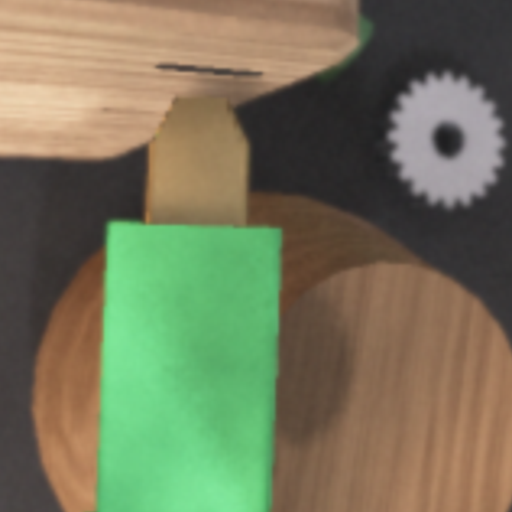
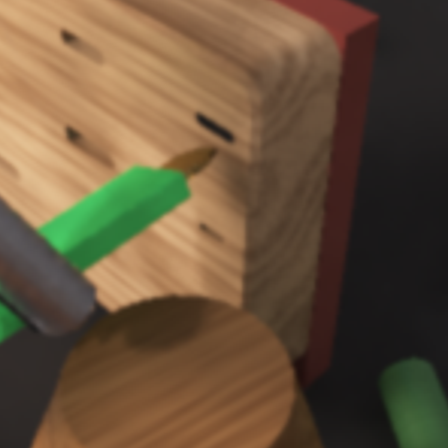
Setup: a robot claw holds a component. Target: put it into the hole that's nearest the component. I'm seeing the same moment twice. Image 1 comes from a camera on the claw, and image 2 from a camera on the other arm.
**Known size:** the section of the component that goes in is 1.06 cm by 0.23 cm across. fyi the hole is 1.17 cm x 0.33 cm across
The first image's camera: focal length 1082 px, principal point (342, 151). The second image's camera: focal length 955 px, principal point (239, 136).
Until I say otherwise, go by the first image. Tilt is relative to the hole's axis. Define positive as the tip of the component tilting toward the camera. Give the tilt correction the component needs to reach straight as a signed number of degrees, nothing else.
-4
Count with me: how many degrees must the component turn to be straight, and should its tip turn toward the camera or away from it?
4 degrees, away from the camera.
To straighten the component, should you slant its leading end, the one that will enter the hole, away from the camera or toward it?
away
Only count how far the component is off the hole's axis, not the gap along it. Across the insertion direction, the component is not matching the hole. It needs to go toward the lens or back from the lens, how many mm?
Toward the lens, 4.2 mm.
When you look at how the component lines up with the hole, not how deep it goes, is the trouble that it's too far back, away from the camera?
Yes
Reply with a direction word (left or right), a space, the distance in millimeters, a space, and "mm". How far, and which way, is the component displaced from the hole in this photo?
left 0.8 mm
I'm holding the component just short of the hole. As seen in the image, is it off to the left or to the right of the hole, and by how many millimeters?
To the left, 0.8 mm
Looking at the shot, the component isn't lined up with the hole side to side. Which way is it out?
Left
